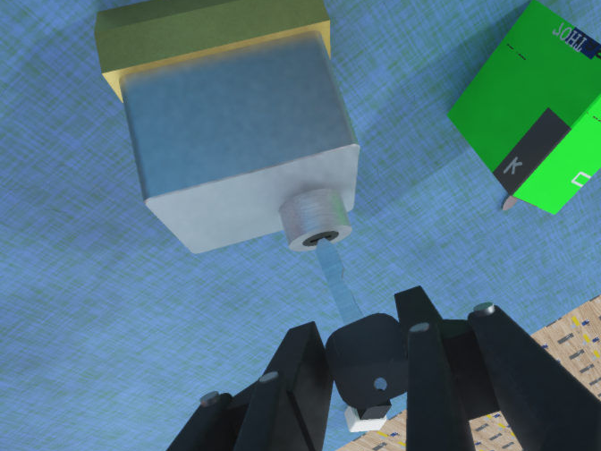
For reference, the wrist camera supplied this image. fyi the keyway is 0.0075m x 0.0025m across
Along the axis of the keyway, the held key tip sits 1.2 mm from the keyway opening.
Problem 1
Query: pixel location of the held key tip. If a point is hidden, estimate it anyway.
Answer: (322, 239)
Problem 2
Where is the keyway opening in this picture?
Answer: (320, 238)
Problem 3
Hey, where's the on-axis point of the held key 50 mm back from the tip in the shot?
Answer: (379, 381)
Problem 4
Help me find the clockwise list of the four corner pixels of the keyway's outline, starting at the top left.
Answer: (310, 240), (331, 234), (331, 236), (310, 242)
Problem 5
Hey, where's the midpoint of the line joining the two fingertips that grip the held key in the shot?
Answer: (363, 335)
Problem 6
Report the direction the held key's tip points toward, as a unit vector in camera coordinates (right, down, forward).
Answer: [-0.37, -0.88, 0.29]
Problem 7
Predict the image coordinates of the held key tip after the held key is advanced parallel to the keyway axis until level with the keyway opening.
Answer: (321, 236)
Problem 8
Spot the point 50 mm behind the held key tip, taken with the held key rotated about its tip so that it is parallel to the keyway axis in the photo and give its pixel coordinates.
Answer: (366, 386)
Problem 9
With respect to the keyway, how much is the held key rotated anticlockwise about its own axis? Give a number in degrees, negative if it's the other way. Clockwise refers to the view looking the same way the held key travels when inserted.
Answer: 12
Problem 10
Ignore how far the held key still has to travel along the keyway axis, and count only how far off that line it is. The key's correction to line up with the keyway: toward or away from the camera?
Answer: Away
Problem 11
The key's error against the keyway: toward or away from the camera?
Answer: Toward
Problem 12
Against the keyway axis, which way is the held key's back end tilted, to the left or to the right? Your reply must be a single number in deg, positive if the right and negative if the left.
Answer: 5
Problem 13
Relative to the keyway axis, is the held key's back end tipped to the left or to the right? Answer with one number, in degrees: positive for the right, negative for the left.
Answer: 5
